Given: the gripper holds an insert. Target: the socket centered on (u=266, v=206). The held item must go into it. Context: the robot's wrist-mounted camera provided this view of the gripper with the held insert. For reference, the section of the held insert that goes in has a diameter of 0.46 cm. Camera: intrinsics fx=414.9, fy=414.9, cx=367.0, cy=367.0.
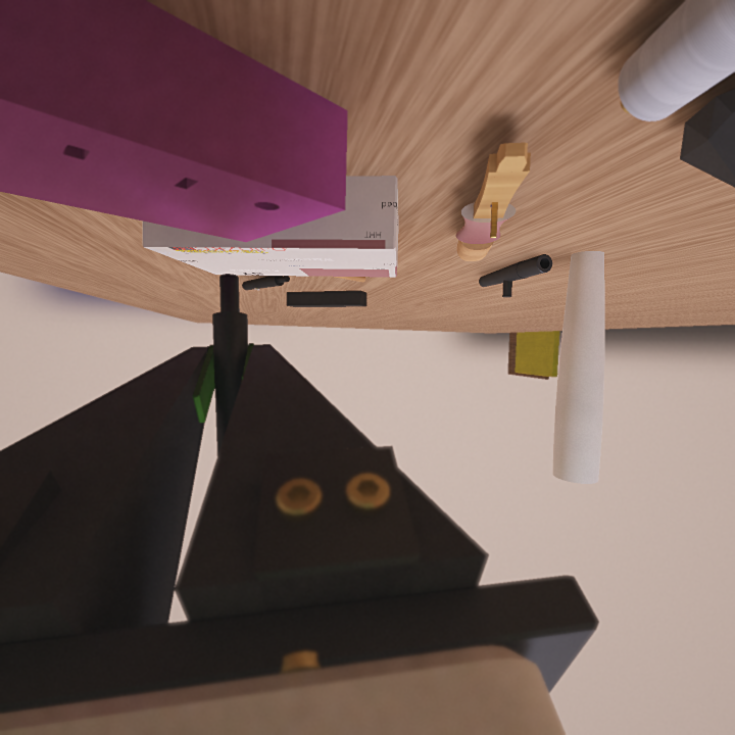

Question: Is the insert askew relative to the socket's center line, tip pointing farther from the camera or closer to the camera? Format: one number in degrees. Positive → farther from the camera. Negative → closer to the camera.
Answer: +10

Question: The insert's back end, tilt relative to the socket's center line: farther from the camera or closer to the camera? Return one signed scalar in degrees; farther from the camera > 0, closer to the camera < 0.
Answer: -10

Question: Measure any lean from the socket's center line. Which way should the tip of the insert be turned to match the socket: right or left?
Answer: Right

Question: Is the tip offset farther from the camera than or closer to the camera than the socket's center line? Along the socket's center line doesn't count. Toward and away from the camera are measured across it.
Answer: farther

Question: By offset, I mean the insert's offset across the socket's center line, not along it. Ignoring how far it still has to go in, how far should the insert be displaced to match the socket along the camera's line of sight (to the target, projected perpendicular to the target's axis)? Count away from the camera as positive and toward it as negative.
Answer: -20.1 mm

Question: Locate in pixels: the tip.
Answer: (229, 276)

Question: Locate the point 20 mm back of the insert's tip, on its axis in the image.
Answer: (231, 355)

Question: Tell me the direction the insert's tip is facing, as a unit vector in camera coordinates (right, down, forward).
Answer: [-0.06, -0.99, 0.09]

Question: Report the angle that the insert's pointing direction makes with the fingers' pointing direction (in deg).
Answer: 50

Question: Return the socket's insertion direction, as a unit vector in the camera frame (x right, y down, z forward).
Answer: [0.03, -1.00, -0.06]

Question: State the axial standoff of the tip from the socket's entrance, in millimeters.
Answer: 12.0

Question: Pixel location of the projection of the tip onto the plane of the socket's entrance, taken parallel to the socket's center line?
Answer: (229, 227)

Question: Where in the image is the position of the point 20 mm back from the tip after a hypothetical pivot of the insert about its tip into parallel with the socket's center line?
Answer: (228, 356)

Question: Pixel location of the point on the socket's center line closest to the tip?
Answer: (266, 265)
